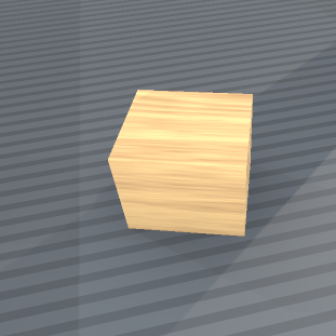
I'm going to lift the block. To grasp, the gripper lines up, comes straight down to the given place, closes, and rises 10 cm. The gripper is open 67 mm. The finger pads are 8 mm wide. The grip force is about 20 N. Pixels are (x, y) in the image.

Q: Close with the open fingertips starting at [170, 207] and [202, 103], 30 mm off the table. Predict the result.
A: It's held firmly, and lifts cleanly.
